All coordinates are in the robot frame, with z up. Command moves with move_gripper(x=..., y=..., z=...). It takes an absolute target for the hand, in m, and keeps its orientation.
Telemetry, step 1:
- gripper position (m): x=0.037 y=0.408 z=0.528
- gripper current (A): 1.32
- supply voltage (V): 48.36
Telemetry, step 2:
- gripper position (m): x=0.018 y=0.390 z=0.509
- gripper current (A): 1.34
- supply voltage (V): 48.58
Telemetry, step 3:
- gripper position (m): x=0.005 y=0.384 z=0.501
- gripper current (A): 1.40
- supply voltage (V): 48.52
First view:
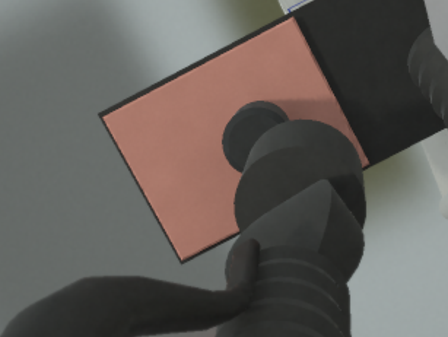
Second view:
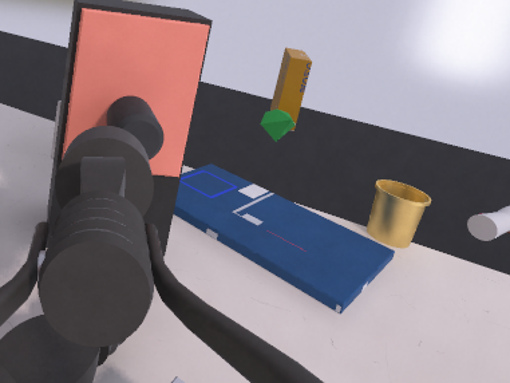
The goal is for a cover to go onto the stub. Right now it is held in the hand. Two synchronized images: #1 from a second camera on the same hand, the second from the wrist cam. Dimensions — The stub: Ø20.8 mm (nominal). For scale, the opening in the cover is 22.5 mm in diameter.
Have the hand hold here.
move_gripper(x=0.005, y=0.384, z=0.501)
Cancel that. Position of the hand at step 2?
x=0.018 y=0.390 z=0.509
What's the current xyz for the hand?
x=0.005 y=0.384 z=0.501
